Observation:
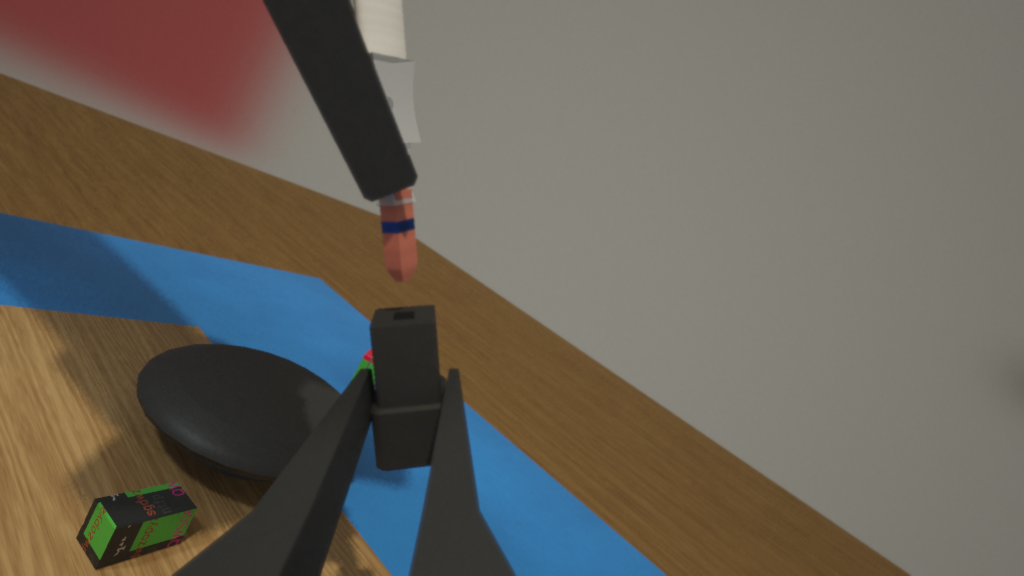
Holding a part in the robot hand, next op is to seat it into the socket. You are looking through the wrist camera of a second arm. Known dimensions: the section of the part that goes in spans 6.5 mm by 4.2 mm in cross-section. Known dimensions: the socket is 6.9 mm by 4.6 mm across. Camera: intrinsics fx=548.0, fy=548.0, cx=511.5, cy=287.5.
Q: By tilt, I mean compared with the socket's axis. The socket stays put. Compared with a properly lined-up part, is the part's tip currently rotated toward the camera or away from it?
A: The tip is rotated 2° away from the camera.
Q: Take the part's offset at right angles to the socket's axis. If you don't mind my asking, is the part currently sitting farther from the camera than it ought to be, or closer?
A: farther
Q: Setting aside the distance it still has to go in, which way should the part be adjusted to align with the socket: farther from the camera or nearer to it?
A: Nearer
